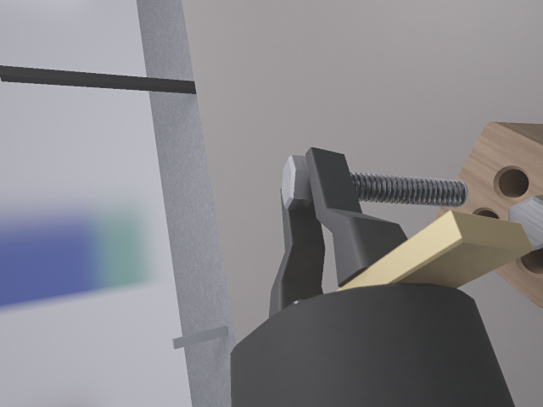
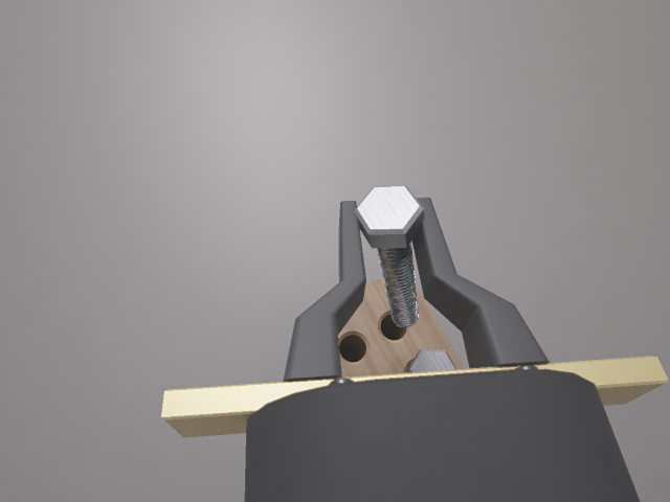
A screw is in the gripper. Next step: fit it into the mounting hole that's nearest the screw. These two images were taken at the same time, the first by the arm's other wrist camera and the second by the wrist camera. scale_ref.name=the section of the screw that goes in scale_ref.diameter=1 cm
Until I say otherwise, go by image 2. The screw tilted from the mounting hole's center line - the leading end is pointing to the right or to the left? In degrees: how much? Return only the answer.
14° right
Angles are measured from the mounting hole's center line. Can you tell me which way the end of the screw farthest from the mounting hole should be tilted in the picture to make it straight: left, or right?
Right
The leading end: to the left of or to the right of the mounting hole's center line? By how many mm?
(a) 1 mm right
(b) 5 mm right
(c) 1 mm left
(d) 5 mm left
c
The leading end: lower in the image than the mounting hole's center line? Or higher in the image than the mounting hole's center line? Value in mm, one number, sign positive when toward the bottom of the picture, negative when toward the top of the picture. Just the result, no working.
1
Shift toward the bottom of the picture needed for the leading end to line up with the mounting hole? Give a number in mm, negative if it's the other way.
-1
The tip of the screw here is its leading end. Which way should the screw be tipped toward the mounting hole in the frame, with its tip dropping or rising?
rising
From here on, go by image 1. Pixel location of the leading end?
(459,193)
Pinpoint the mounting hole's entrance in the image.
(511,183)
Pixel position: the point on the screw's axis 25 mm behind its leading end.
(393,189)
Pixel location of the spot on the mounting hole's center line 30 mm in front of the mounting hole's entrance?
(463,188)
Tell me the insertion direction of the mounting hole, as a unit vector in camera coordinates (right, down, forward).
[0.87, -0.08, 0.49]
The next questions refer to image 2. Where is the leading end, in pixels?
(405,316)
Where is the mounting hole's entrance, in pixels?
(394,326)
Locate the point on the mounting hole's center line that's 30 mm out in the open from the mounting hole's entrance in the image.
(407,313)
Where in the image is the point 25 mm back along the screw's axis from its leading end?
(399,281)
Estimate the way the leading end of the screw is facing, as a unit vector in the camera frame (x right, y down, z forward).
[0.19, 0.55, 0.81]
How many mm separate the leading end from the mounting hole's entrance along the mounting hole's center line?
32 mm
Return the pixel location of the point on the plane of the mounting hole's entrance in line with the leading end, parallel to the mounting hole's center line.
(391,329)
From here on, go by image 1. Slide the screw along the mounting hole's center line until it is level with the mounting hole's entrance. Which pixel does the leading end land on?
(510,188)
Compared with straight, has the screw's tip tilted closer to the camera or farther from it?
Closer to the camera.
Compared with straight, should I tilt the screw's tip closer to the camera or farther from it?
Farther from the camera.
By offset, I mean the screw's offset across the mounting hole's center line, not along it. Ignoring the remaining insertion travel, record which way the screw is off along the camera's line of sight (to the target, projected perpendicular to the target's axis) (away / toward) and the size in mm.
Away, 1 mm
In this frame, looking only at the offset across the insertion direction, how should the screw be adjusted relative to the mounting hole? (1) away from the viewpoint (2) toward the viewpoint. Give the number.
2
